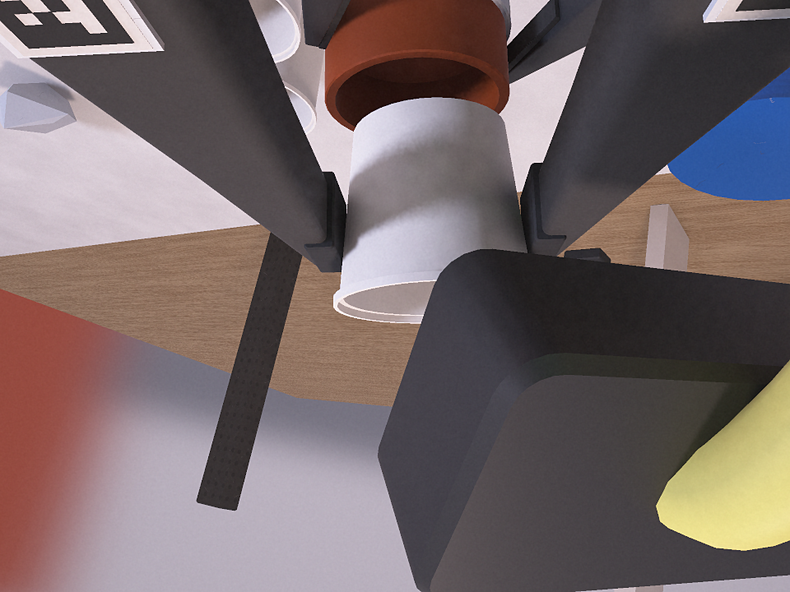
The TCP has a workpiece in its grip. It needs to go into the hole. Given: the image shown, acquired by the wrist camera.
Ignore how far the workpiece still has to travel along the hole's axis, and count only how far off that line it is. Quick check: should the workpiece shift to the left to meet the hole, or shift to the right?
It should shift to the left.
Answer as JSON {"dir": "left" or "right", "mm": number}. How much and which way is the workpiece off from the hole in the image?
{"dir": "right", "mm": 3.0}
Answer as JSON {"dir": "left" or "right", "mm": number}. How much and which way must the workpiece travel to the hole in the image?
{"dir": "left", "mm": 3.0}
